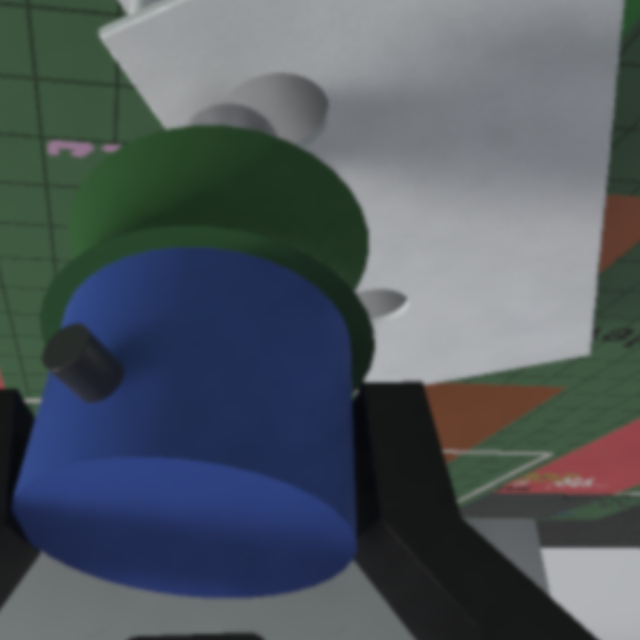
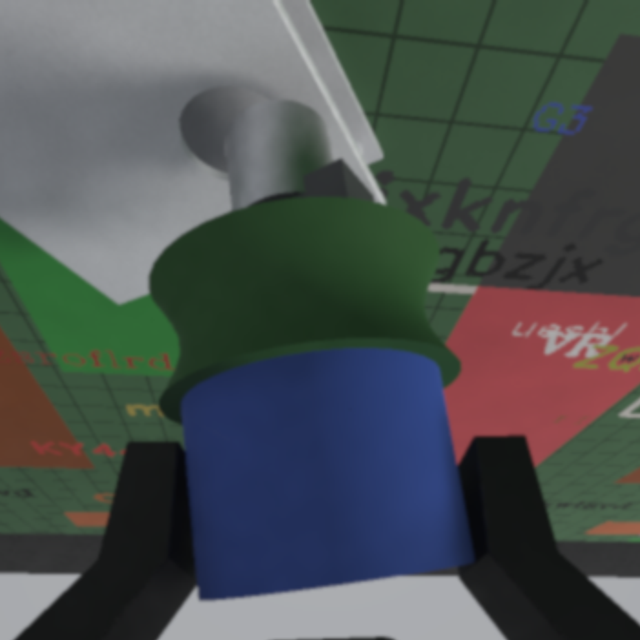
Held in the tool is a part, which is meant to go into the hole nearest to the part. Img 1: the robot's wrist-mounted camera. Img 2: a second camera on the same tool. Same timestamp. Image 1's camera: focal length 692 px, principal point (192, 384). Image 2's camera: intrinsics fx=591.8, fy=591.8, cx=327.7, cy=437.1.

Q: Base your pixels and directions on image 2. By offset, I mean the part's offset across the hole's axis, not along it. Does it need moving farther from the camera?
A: Yes.
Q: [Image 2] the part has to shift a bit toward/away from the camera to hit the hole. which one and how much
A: away, 4.4 mm
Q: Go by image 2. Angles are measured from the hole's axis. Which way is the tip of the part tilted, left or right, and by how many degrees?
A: Left, 8.6 degrees
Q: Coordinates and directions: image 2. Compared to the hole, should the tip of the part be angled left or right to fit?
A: Right.
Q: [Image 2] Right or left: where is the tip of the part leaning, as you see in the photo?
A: left
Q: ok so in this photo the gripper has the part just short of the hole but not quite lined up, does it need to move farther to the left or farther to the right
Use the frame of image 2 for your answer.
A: farther to the left
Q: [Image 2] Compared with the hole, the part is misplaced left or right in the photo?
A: Right
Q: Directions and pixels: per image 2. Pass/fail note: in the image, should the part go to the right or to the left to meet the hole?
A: To the left
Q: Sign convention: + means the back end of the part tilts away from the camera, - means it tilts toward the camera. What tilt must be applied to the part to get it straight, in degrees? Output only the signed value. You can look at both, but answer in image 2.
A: -10.4
